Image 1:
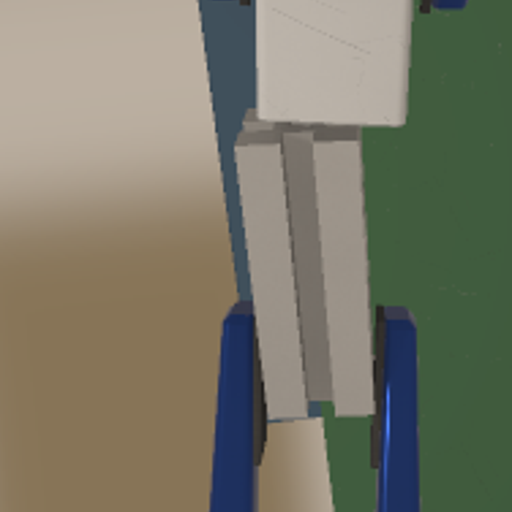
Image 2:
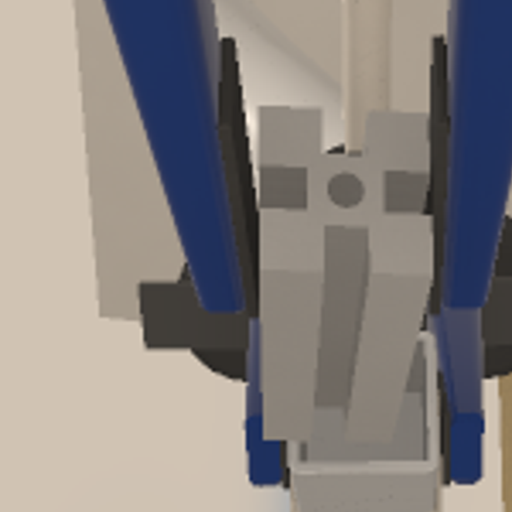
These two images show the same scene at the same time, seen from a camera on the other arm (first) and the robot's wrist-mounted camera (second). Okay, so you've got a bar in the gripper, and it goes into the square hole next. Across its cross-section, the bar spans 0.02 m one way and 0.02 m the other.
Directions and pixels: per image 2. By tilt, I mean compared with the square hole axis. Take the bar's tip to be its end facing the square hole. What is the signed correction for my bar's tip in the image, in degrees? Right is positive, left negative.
5°
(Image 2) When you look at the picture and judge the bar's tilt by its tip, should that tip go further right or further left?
The tip should go further right.
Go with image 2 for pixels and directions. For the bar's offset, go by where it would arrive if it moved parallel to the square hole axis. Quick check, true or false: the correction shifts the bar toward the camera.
True
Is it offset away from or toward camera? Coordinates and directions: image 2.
Away
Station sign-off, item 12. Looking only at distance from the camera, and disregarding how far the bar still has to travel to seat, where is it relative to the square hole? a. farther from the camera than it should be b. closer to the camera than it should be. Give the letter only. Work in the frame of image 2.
a
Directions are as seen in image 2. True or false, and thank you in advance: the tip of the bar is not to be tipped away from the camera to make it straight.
True
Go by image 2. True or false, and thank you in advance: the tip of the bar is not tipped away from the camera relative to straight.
False
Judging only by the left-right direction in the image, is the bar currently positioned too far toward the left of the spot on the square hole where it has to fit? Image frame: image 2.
Yes
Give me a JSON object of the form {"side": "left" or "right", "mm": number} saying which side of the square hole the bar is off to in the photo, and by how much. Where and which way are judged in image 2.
{"side": "left", "mm": 5.5}
